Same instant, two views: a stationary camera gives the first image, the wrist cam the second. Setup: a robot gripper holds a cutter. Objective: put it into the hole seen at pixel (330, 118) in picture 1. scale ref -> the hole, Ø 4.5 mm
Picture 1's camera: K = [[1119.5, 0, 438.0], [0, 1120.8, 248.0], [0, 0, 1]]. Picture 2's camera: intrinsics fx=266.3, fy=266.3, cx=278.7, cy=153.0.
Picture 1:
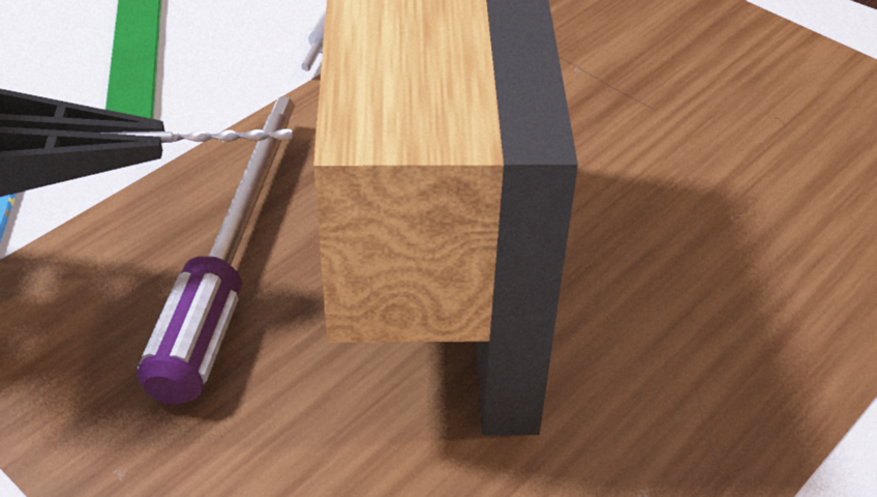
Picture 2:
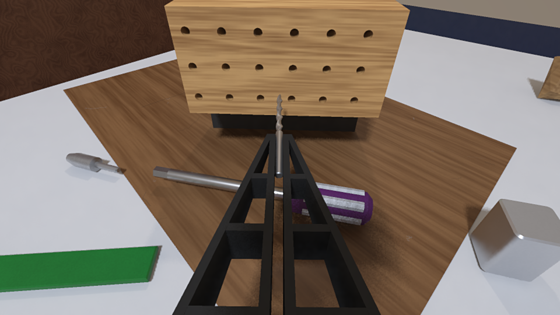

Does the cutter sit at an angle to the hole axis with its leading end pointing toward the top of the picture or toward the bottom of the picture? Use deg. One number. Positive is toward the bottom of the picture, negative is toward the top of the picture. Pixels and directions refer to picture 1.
-1
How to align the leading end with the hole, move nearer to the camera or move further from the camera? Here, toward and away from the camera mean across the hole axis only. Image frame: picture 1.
nearer
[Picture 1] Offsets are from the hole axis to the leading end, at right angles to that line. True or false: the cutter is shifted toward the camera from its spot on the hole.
False
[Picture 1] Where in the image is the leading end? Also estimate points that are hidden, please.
(292, 134)
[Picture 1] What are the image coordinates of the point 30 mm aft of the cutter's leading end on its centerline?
(181, 136)
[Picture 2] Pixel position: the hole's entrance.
(292, 68)
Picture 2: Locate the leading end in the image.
(279, 96)
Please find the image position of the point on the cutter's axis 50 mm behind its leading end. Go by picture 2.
(279, 160)
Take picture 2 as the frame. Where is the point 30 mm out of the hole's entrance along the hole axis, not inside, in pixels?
(293, 96)
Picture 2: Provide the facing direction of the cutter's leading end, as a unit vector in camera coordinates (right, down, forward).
[0.01, -0.65, 0.76]
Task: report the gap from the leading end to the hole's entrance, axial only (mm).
11.2 mm
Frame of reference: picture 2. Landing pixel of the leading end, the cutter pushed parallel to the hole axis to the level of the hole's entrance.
(280, 87)
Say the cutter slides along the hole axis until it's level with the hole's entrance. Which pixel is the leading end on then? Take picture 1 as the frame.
(333, 134)
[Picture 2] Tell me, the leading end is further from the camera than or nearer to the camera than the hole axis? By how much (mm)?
further, 10.7 mm
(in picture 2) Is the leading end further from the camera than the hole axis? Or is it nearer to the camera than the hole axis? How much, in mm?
further, 10.7 mm
